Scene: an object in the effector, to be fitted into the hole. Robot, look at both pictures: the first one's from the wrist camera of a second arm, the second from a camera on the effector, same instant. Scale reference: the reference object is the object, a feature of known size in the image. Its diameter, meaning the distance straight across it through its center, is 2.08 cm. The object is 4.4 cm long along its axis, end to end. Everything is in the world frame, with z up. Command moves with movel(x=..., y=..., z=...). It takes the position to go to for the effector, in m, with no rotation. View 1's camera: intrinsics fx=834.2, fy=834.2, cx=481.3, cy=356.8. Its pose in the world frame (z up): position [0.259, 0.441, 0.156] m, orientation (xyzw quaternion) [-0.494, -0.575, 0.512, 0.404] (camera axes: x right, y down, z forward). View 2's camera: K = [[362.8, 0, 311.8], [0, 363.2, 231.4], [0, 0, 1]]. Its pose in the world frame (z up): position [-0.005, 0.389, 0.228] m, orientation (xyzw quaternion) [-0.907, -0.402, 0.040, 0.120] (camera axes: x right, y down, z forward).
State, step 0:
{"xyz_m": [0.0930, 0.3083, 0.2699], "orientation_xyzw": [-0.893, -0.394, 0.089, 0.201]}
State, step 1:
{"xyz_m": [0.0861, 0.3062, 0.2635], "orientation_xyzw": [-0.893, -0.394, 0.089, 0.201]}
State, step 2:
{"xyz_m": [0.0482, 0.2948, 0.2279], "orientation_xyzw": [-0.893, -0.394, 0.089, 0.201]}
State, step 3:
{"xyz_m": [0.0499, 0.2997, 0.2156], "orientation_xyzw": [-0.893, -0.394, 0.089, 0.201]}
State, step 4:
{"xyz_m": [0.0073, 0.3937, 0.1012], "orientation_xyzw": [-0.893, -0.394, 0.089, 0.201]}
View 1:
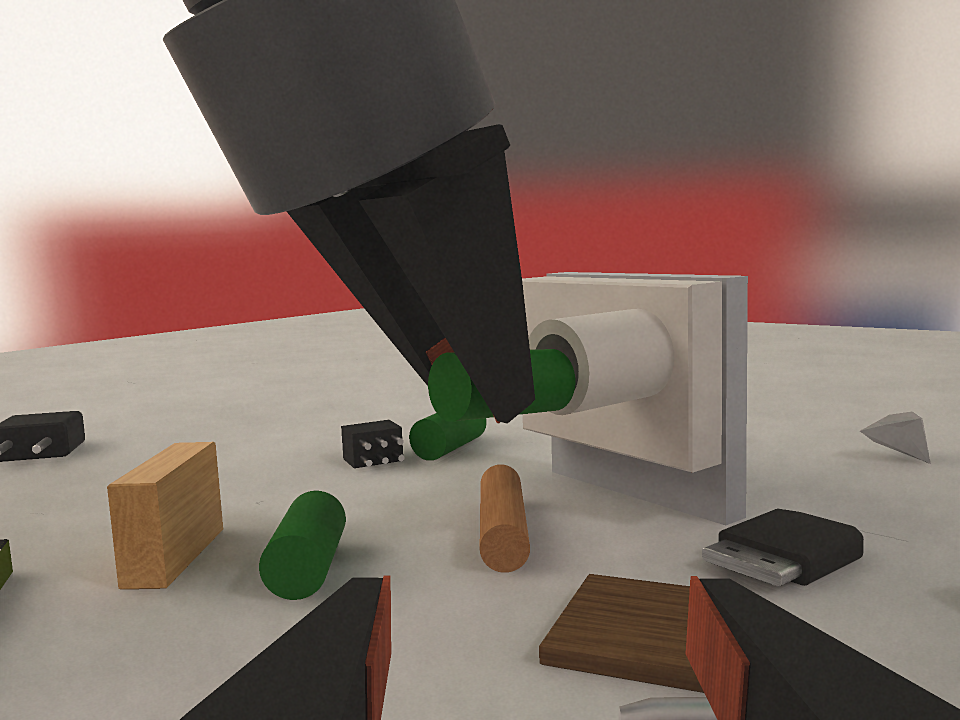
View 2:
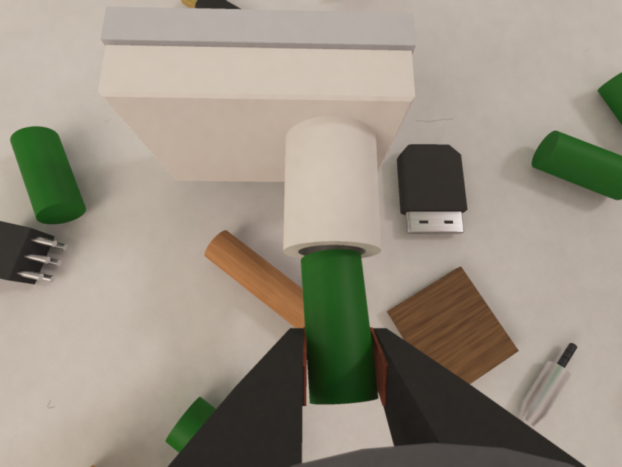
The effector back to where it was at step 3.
movel(x=0.0499, y=0.2997, z=0.2156)
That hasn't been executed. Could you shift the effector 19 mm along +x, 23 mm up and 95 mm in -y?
movel(x=0.0263, y=0.2987, z=0.1242)
